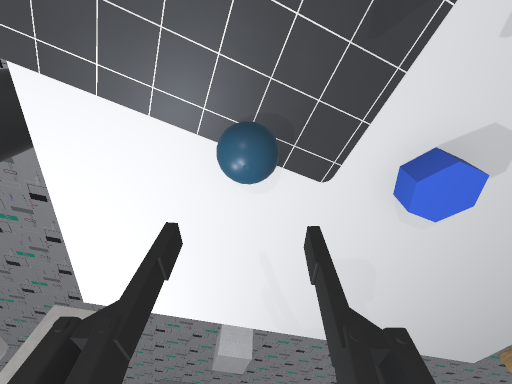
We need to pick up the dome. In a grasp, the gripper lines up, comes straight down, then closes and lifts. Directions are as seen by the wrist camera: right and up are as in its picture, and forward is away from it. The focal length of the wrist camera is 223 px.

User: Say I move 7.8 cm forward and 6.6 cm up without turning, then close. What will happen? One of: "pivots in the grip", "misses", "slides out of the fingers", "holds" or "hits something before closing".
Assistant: slides out of the fingers

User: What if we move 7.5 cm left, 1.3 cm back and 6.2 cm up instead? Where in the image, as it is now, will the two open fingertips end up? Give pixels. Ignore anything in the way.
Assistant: [28, 118] and [164, 121]

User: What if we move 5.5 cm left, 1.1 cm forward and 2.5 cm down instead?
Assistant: [99, 269] and [213, 273]
